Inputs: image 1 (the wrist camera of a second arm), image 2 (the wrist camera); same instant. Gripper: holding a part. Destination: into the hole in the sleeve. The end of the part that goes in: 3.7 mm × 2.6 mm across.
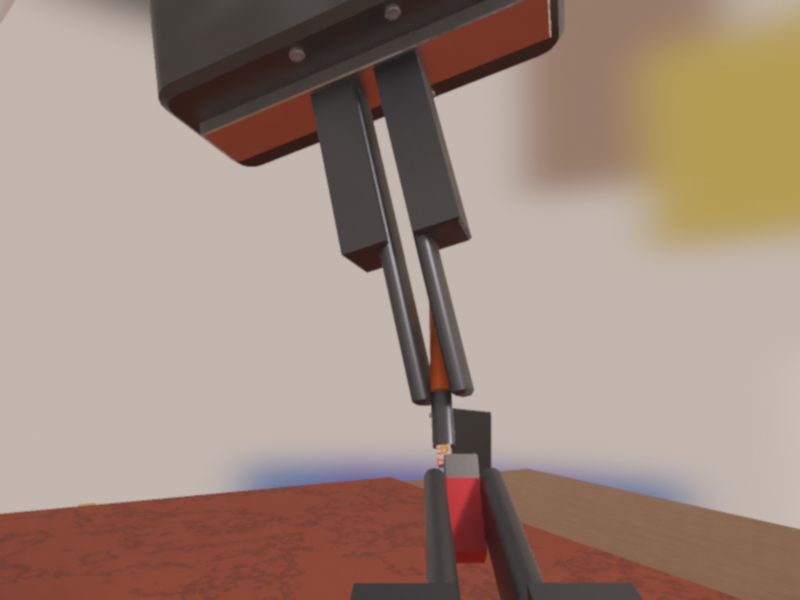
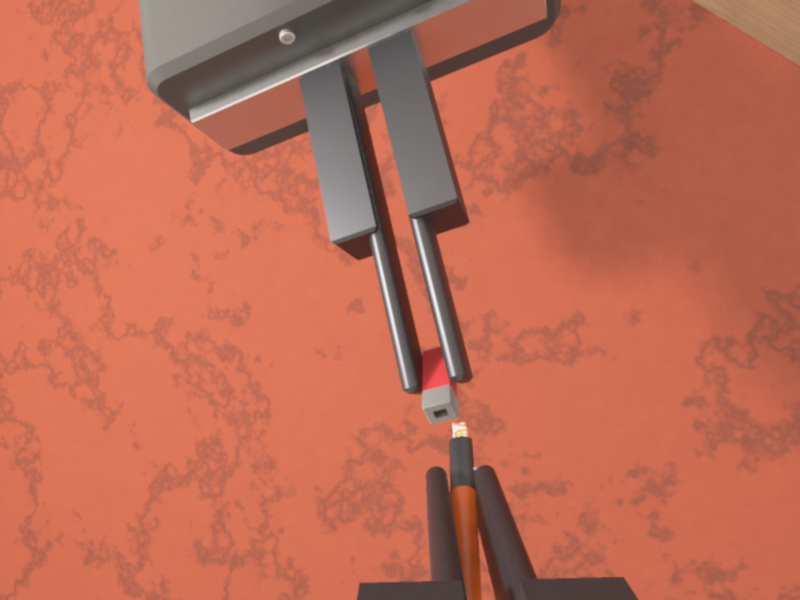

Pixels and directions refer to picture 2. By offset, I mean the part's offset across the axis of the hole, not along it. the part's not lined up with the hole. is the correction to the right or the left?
to the left
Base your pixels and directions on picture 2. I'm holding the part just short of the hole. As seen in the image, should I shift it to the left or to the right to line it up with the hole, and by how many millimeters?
To the left, 5.1 mm
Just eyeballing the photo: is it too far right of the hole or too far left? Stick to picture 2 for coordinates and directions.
It's too far right.
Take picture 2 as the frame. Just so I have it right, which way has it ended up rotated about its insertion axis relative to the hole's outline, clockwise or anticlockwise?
Clockwise
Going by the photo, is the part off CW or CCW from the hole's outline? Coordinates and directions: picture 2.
It's off 10.1° CW.
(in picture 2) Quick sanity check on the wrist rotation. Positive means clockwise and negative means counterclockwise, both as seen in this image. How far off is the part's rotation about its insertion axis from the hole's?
10.1°
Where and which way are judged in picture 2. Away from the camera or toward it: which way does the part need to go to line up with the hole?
toward
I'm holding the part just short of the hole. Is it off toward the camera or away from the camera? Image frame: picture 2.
It's off away from the camera.
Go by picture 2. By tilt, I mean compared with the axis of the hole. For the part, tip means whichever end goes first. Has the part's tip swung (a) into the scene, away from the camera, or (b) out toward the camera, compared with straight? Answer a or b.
a
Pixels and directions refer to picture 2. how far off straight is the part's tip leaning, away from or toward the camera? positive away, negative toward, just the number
+3.2°
